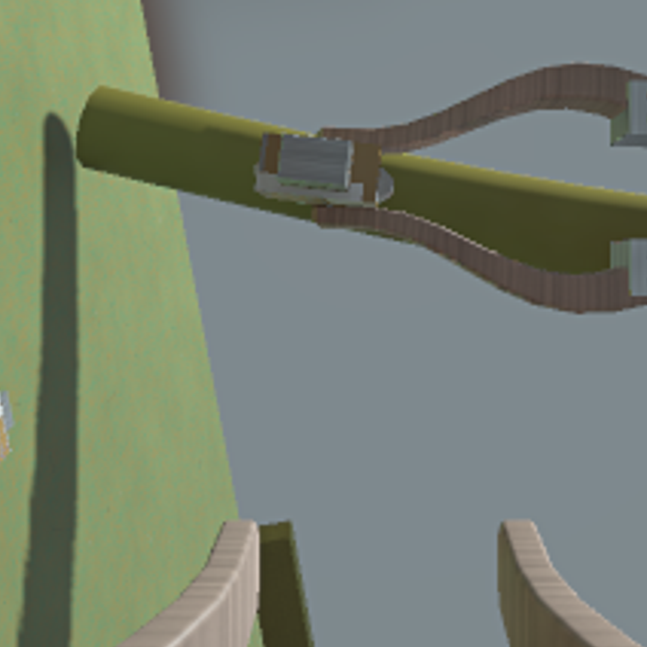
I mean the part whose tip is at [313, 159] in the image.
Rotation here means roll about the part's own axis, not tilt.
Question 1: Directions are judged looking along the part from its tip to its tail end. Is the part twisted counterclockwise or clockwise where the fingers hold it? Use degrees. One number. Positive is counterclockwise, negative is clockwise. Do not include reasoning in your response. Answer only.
-4

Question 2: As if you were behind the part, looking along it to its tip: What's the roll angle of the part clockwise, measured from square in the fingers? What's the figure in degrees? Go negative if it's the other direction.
-4
